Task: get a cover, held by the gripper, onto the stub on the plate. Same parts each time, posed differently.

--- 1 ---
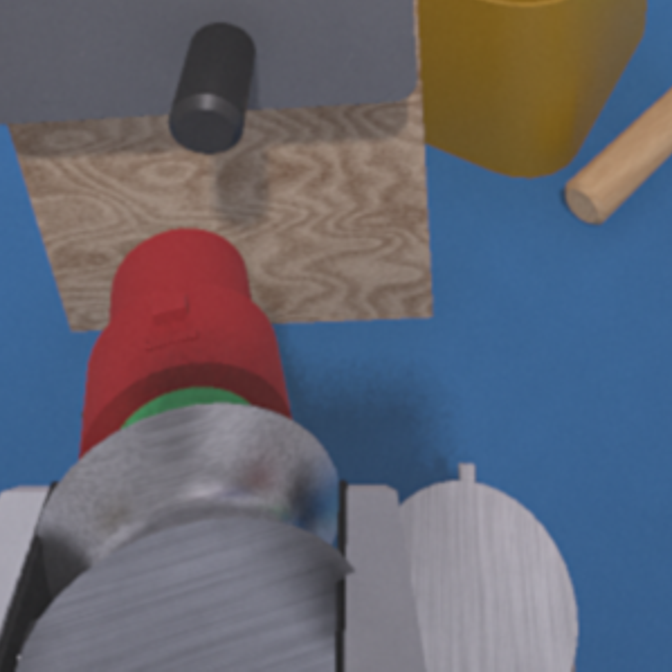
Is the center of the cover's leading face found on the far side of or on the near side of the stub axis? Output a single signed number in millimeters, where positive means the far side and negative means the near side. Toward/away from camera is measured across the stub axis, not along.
5.9
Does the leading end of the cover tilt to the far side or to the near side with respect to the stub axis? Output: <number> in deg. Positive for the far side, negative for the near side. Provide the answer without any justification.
13
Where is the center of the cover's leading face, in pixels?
[180, 286]

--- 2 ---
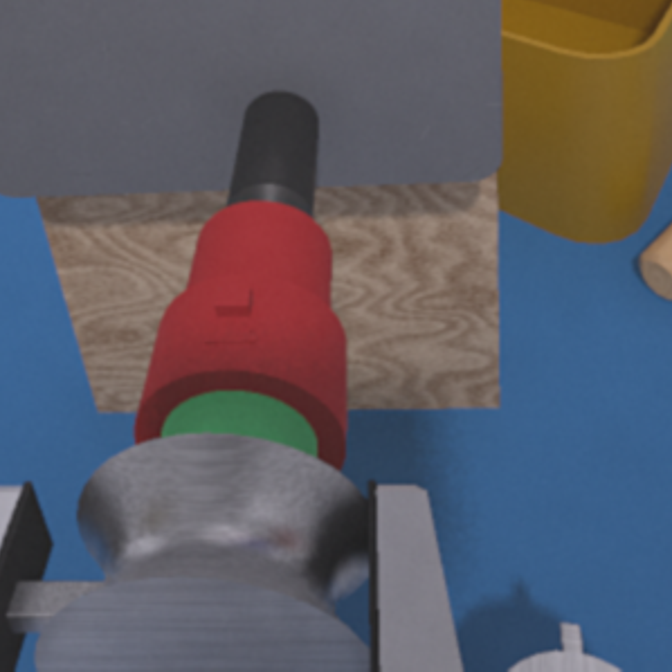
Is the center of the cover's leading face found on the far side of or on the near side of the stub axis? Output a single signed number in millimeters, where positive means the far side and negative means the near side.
0.0
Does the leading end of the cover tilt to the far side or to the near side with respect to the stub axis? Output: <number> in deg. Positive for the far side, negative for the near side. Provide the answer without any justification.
0
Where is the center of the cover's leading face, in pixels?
[264, 252]
